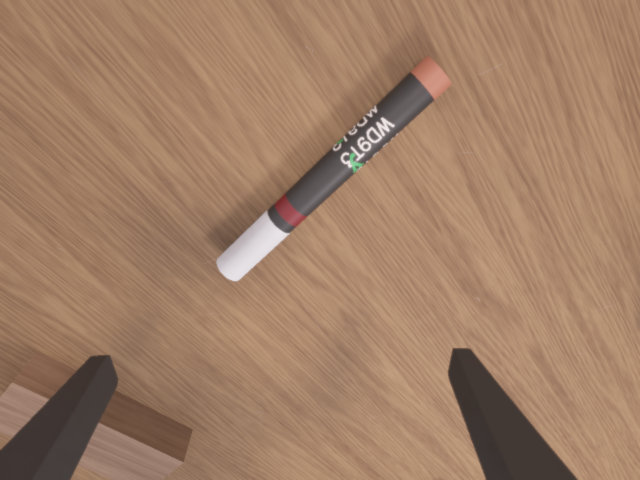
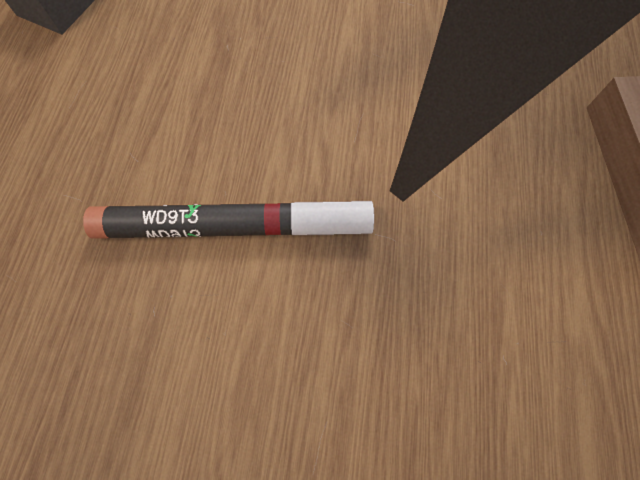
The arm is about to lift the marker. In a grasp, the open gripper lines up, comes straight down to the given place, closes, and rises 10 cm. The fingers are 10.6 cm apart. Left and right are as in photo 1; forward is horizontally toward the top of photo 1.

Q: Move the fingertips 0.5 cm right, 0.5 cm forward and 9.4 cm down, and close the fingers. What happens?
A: It's held firmly, and lifts cleanly.

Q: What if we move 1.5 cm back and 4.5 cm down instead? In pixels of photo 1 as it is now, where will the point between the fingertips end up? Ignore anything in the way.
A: [290, 310]

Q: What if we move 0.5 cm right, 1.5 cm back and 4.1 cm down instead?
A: [301, 315]

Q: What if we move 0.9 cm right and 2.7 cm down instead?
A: [311, 309]
